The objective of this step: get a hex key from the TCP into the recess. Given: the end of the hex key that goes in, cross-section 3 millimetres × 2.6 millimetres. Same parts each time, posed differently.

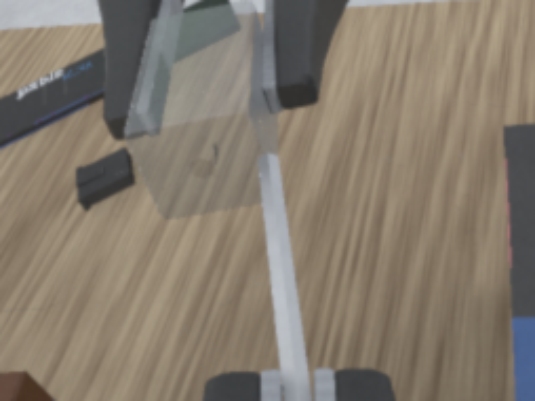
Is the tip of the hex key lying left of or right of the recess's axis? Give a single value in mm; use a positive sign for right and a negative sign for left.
8.6
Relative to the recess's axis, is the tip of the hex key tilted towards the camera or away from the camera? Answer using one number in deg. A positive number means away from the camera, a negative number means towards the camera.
0.9
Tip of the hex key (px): (268, 160)

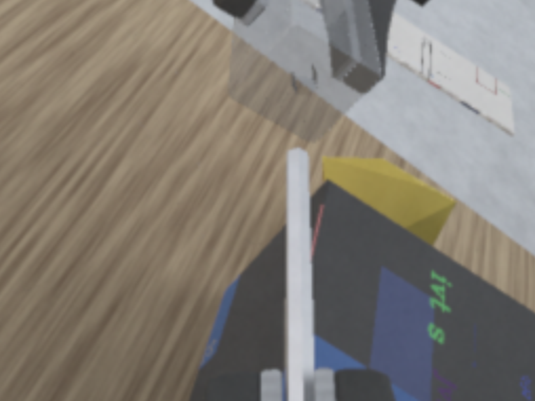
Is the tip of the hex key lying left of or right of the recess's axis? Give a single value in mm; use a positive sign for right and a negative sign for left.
-1.5
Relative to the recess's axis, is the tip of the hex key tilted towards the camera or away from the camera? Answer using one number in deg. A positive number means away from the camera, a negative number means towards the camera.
-2.2
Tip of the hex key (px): (297, 154)

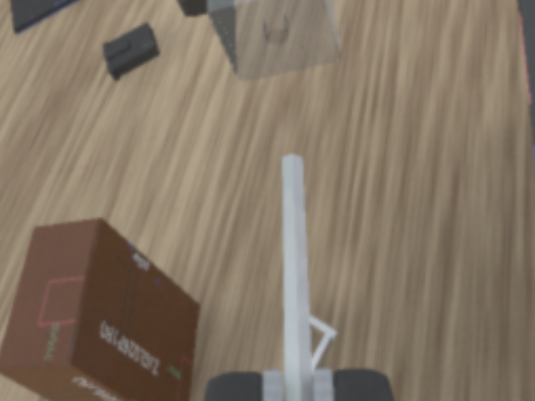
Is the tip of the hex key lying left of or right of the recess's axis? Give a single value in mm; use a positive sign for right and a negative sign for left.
0.8
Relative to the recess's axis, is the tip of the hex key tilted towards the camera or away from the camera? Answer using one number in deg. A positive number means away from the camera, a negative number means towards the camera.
10.5
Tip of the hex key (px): (292, 161)

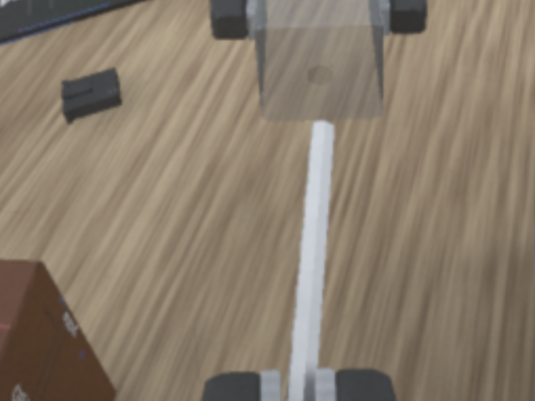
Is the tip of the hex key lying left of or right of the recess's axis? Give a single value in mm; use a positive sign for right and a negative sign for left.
0.1
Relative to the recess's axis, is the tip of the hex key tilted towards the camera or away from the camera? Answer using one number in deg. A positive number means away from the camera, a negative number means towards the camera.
-11.4
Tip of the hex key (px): (322, 126)

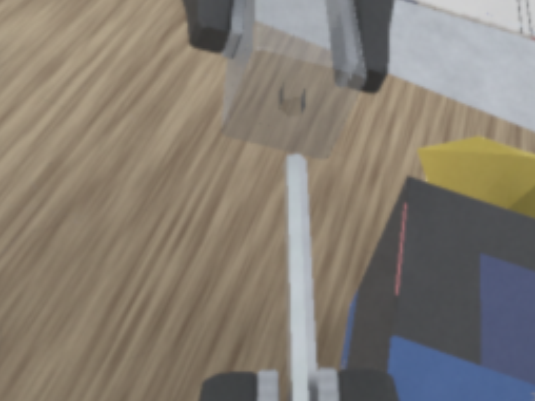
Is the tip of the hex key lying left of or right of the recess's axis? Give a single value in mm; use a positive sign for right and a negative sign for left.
0.0
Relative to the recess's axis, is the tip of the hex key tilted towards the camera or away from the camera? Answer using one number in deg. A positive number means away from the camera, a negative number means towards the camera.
-0.2
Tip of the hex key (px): (294, 160)

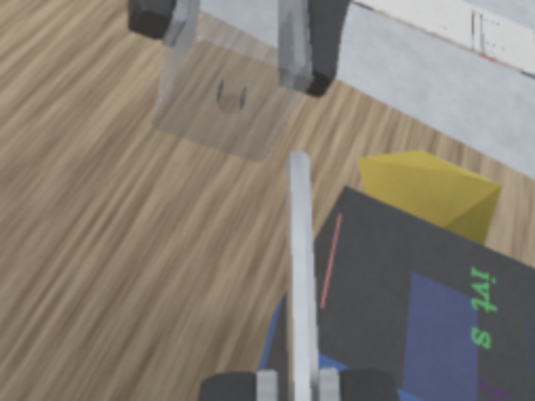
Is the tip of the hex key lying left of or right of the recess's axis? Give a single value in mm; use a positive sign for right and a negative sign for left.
8.9
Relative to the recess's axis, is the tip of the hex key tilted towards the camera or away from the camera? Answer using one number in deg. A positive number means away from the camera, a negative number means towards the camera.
-1.2
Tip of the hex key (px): (297, 157)

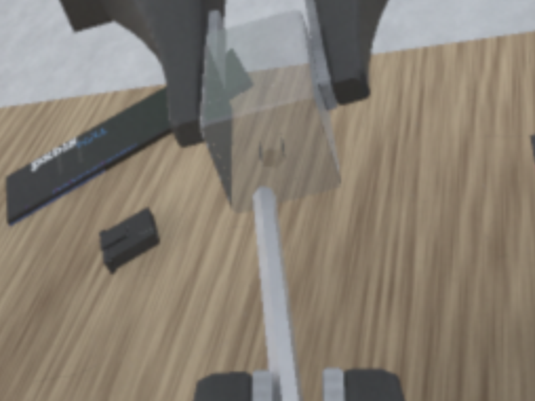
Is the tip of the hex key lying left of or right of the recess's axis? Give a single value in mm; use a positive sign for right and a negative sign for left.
-1.4
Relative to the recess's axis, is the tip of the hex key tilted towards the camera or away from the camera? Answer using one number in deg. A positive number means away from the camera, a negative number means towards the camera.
6.0
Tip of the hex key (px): (264, 194)
